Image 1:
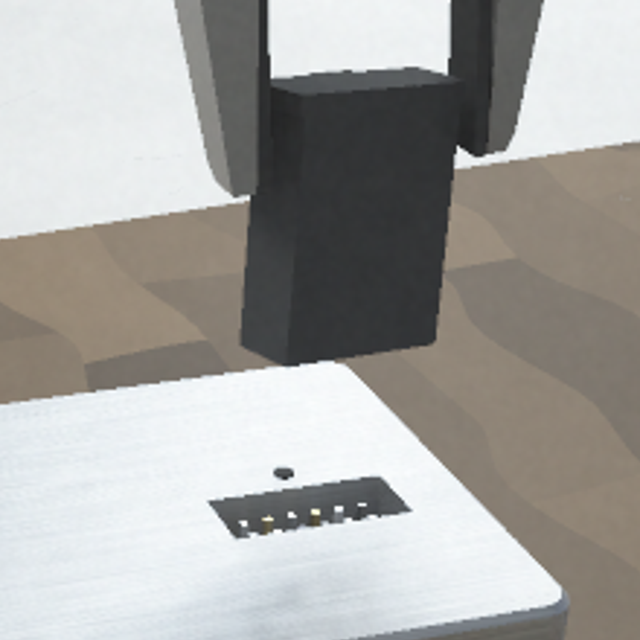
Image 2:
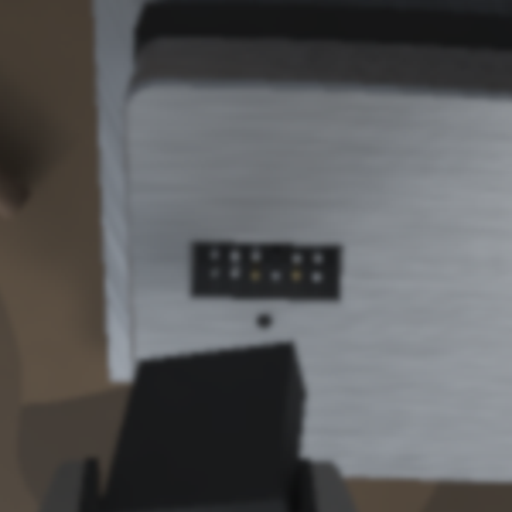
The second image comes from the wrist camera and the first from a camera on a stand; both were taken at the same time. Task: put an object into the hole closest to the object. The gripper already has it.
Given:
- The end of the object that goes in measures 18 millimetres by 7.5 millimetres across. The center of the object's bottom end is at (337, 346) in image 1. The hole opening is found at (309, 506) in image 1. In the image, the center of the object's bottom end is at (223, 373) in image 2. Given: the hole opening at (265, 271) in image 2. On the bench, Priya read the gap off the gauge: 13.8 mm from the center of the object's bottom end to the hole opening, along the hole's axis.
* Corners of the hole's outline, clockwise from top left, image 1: (206, 500), (379, 474), (413, 511), (235, 539)
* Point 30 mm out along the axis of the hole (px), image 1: (329, 215)
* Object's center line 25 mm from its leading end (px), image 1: (361, 86)
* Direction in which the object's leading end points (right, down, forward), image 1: [-0.03, 0.92, 0.40]
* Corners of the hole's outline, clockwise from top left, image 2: (189, 240), (344, 244), (340, 303), (189, 298)
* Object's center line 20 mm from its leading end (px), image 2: (200, 497)
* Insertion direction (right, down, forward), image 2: [0.06, -0.61, 0.79]
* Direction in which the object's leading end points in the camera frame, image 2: [0.13, -0.70, 0.71]
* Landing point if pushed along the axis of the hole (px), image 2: (227, 313)
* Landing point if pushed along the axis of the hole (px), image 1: (328, 472)

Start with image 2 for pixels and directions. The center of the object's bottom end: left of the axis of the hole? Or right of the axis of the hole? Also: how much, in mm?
Left, 4.4 mm

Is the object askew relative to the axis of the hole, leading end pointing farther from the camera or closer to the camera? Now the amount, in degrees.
Closer, 7°

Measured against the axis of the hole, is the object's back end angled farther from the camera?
Yes

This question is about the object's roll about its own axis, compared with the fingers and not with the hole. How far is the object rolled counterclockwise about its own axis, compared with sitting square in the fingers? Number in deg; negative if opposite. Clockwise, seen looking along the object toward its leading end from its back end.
14

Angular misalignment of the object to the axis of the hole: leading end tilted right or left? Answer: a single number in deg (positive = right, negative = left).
4

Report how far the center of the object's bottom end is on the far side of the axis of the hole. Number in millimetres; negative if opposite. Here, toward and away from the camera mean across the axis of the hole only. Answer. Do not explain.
6.1

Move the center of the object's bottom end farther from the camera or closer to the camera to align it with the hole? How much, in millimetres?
Closer, 6.1 mm

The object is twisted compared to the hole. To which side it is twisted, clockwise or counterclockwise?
Counterclockwise

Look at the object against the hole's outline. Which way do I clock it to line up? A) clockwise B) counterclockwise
A

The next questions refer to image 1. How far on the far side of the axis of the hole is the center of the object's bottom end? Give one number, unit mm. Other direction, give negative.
7.3

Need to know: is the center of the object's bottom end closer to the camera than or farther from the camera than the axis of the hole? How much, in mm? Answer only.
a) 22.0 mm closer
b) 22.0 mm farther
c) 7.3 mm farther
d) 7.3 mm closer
c
